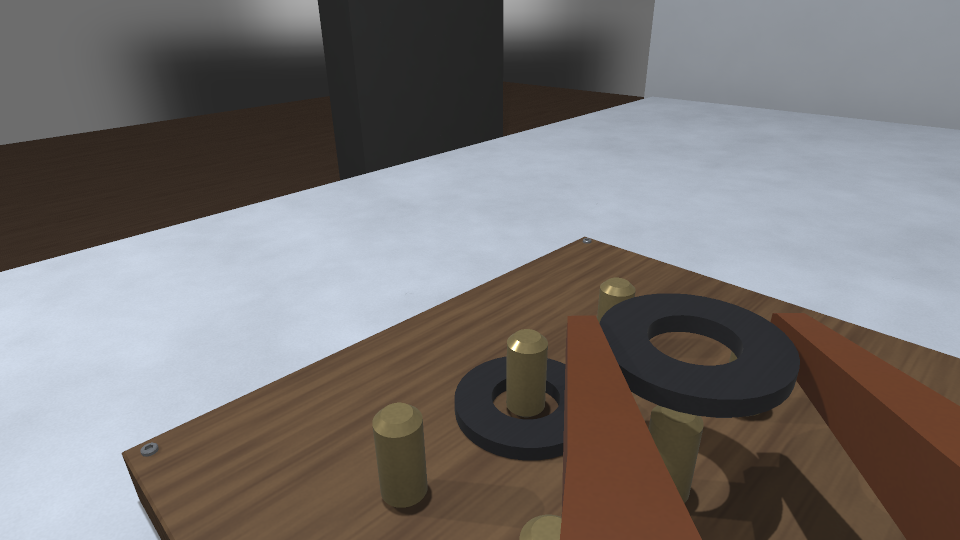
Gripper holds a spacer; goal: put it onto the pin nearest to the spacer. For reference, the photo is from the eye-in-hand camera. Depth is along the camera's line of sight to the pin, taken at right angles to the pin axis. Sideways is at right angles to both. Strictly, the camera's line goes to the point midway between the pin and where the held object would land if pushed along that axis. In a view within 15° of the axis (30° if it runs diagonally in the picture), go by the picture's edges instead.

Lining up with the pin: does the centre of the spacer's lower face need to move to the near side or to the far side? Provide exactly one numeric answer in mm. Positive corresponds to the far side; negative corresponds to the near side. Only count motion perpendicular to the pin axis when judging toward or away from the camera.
-6.3

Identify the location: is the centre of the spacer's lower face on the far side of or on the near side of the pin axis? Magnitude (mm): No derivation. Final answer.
Far side, 6.3 mm

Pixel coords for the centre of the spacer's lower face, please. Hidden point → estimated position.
(690, 355)

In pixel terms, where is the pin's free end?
(678, 412)

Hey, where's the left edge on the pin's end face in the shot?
(661, 407)

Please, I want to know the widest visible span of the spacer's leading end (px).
201 px

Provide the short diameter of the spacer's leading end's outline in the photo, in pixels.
103 px

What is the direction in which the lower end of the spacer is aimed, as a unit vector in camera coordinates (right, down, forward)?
[0.02, 0.90, 0.44]

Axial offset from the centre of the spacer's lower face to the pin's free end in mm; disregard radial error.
10.6 mm
